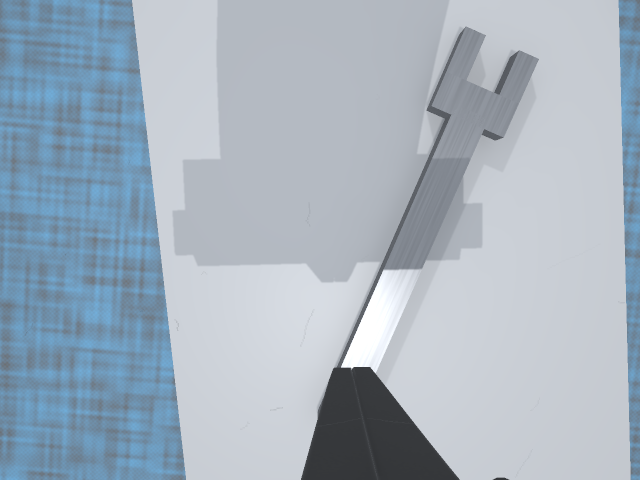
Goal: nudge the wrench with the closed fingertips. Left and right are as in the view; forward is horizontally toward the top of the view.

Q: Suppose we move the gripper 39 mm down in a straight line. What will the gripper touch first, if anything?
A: Nothing
